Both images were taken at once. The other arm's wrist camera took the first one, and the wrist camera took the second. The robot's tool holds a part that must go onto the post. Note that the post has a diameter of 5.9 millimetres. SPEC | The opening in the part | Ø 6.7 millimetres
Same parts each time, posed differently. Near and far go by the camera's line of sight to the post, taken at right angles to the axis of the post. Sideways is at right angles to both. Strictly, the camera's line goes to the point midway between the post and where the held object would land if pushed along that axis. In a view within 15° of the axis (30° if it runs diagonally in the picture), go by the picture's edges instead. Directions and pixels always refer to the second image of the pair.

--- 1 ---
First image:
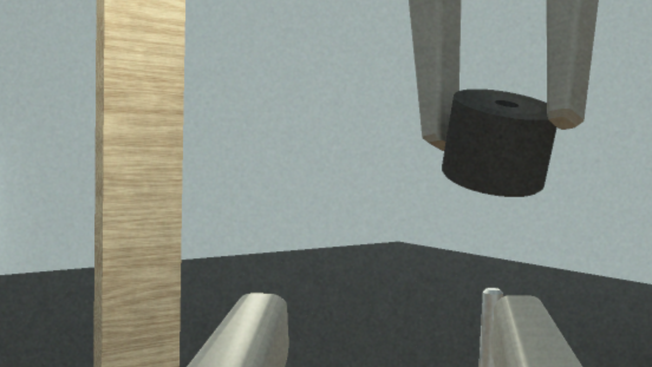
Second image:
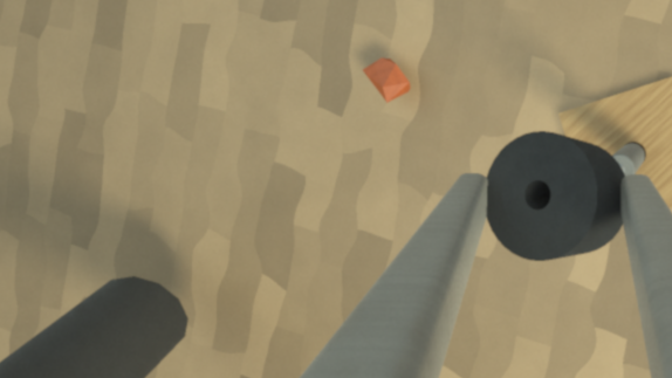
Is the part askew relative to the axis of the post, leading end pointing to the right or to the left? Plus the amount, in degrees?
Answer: 13° right
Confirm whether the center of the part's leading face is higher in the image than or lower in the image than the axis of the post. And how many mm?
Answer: 4 mm higher
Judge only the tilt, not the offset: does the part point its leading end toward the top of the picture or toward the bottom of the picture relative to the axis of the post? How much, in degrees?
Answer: 10° down
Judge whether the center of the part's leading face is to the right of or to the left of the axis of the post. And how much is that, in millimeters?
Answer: 0 mm
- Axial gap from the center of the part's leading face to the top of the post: 32 mm

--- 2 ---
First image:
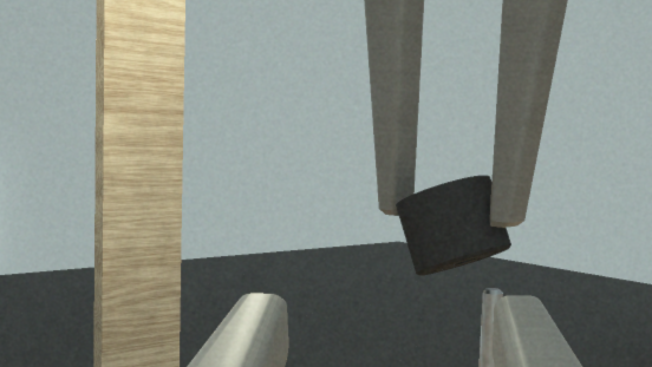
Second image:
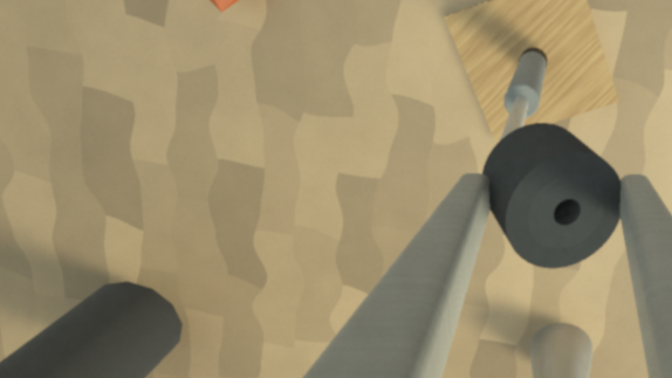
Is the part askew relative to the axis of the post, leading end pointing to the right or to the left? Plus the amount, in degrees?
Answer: 23° left
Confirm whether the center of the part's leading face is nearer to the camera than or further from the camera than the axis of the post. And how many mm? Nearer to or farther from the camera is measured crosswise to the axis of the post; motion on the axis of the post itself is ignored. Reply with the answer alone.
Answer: 3 mm nearer
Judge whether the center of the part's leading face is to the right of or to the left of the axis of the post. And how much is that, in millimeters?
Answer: 9 mm right
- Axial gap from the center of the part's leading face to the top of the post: 7 mm

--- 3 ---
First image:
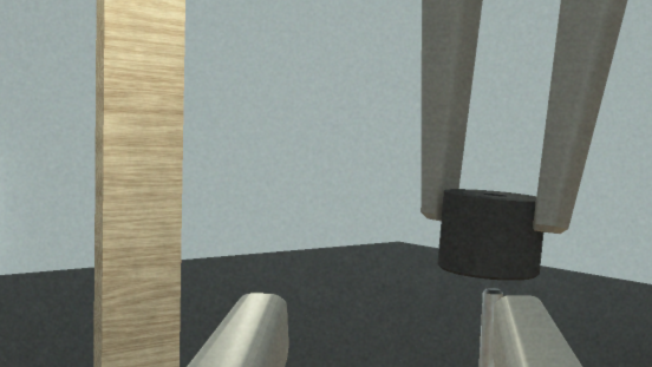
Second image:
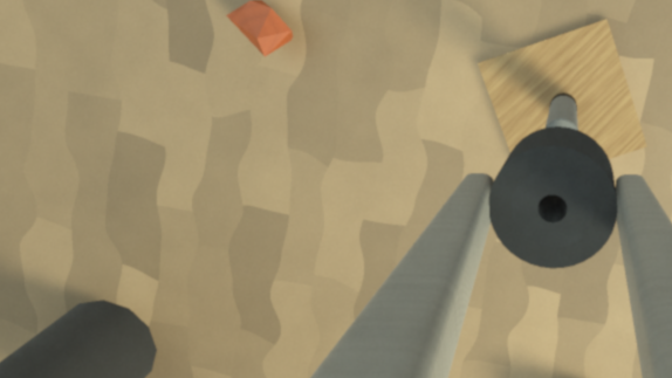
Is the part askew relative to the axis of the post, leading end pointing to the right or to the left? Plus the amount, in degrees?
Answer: 2° right
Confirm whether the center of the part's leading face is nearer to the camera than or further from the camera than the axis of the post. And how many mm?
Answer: 3 mm nearer
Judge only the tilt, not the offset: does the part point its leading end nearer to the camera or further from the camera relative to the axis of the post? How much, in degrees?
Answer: 1° nearer
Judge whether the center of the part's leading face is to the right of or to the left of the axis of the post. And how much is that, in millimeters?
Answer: 0 mm
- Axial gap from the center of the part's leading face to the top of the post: 6 mm

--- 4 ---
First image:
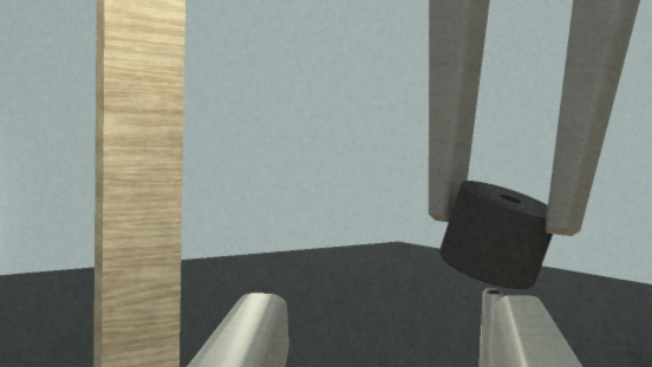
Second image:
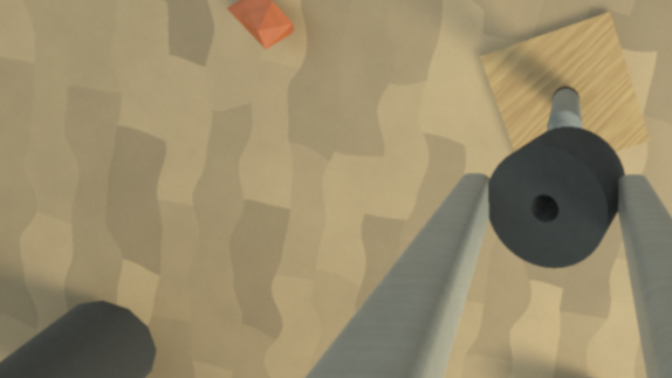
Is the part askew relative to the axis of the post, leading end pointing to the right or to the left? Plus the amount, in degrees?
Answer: 17° right
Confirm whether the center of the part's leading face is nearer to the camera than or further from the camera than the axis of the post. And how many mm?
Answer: 0 mm
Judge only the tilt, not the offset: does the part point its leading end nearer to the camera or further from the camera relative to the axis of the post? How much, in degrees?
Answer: 1° nearer
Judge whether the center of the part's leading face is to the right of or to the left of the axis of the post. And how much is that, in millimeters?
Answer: 3 mm right
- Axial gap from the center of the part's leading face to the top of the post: 6 mm

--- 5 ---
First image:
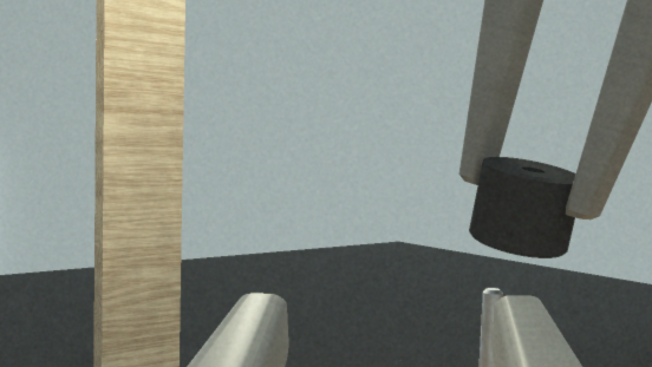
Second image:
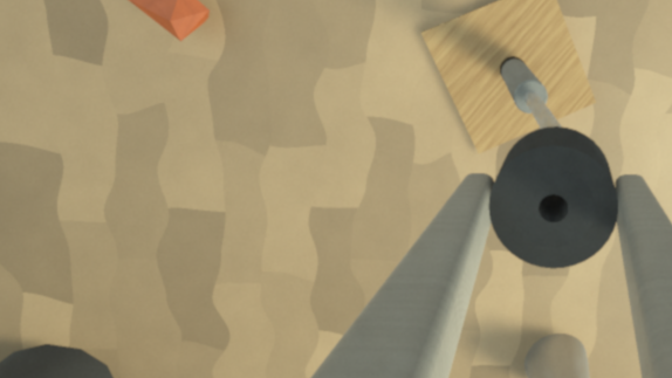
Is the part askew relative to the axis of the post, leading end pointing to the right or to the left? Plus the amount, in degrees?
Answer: 9° right
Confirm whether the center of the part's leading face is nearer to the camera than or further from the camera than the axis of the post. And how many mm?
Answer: 5 mm further
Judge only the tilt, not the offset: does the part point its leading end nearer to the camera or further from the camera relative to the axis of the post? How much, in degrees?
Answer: 8° further
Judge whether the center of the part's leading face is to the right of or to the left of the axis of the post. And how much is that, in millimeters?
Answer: 6 mm left
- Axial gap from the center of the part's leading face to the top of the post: 14 mm

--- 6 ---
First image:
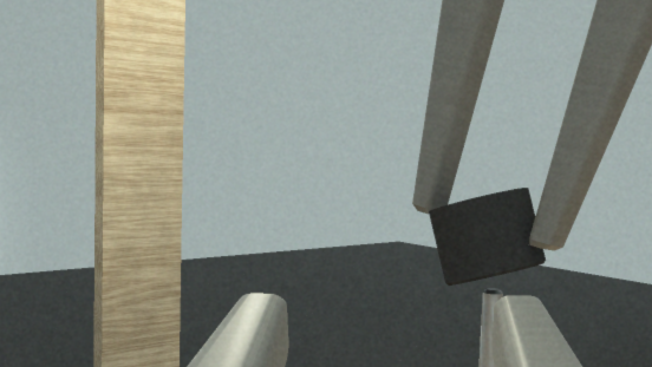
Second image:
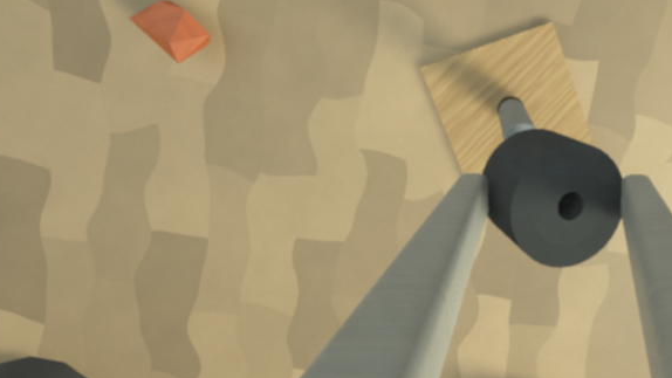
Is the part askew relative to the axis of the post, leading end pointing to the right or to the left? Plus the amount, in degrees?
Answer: 18° left
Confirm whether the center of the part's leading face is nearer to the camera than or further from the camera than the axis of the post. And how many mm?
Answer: 4 mm nearer
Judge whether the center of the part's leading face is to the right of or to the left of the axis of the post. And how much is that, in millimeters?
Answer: 1 mm left
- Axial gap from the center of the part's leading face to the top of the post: 5 mm
